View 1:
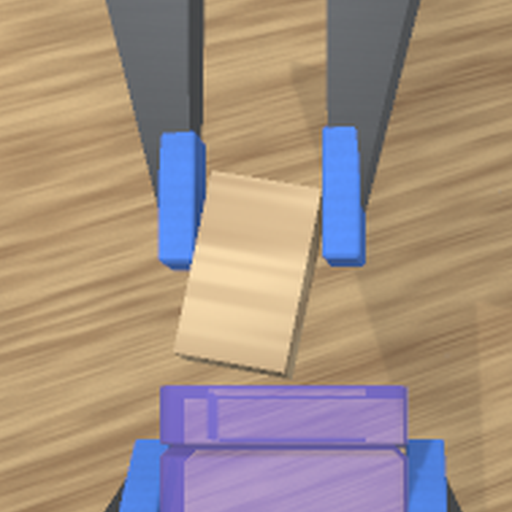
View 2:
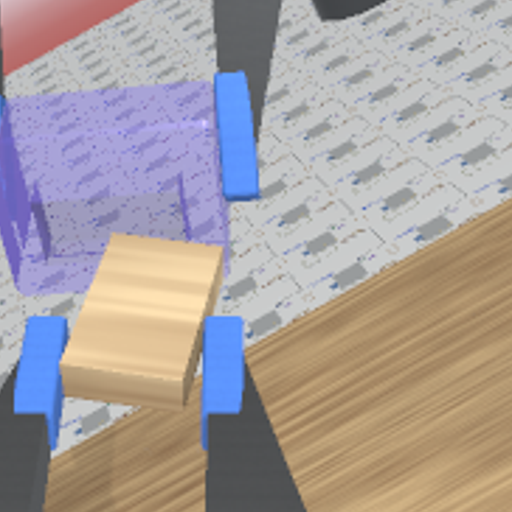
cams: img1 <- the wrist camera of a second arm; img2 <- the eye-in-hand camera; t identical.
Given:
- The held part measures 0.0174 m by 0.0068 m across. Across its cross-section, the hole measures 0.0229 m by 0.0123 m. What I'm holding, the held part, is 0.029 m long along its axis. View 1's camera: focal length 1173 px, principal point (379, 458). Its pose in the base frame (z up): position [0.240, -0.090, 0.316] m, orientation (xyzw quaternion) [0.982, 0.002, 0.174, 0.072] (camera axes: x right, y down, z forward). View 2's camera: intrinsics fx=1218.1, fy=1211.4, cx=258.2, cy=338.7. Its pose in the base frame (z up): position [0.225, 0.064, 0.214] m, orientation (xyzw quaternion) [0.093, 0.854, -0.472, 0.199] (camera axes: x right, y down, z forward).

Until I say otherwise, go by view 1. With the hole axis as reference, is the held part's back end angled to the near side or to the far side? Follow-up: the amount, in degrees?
1° to the far side
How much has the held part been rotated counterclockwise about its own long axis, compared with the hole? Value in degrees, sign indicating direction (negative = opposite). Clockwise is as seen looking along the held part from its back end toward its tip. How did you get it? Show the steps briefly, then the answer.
Across its tip, its midline runs from (179, 356) to (288, 376)
Matched to the hole, that would run from (177, 355) to (289, 377)
So it's rolled about 6° clockwise
Answer: -6
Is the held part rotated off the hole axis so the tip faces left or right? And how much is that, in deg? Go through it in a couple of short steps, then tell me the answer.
Tip at (233, 366)
20 mm back along its center line: (259, 240)
If it were straight, that would be at (233, 236)
The difference has a component of 25.8 px right
At about 6.56 px/mm, that's 25.8 / 6.56 = 3.9 mm
Its back end leans asin(3.9 / 20) = 11° that way, so its tip points left
Answer: 11° left
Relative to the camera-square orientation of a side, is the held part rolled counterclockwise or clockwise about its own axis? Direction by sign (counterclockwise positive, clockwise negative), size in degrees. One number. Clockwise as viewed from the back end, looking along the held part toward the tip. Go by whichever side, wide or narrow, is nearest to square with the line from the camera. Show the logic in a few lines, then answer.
Across its tip, its midline runs from (179, 356) to (288, 376)
Square to the camera, that would run from (176, 354) to (289, 378)
So it's rolled about 15° clockwise
Answer: -15
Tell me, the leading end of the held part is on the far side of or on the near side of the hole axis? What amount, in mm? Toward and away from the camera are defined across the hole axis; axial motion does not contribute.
3.7 mm to the far side
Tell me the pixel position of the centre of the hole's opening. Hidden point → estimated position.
(289, 393)
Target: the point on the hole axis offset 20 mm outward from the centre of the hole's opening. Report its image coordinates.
(289, 261)
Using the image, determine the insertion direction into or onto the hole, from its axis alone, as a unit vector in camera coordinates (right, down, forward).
[0.00, 1.00, -0.03]
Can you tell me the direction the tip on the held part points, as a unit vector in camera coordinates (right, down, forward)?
[-0.19, 0.98, -0.06]
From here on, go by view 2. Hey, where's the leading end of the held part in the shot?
(168, 255)
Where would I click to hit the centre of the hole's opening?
(111, 229)
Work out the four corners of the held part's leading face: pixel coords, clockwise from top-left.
(112, 232), (223, 246), (223, 279), (115, 265)
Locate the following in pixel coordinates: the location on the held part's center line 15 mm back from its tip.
(145, 321)
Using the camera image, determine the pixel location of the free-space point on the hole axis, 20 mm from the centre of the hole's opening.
(101, 312)
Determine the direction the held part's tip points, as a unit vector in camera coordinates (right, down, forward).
[0.17, -0.70, 0.70]
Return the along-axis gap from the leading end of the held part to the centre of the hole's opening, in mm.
4.4
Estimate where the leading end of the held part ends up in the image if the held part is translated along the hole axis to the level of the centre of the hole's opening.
(169, 238)
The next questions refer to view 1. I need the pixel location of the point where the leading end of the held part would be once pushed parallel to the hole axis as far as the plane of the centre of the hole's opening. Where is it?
(233, 394)
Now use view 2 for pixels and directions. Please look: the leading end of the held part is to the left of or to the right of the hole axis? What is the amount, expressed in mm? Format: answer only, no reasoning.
9.2 mm right
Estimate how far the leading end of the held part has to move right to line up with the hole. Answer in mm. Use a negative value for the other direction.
-9.2
